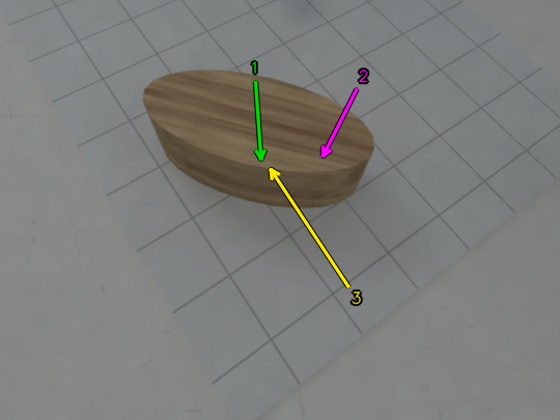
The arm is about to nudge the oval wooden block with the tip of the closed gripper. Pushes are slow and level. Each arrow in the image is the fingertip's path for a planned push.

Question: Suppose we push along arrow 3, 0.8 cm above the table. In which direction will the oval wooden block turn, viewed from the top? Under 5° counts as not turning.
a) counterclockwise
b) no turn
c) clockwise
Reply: a
